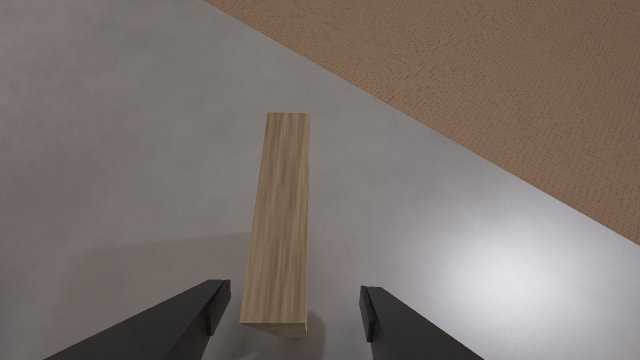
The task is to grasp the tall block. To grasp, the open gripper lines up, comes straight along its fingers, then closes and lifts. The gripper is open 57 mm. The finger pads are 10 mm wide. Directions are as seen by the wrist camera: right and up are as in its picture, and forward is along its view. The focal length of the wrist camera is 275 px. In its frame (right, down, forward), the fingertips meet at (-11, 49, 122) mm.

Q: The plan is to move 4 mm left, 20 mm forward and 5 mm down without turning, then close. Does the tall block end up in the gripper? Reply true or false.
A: true
